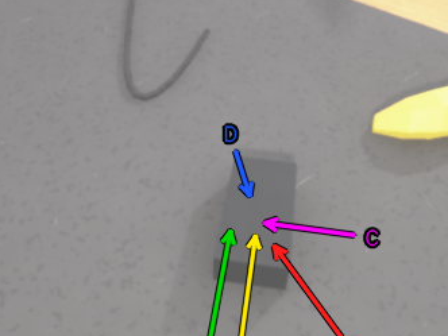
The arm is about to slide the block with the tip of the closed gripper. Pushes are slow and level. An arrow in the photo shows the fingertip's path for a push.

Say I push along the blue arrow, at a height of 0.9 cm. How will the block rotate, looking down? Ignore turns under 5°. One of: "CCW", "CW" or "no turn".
no turn
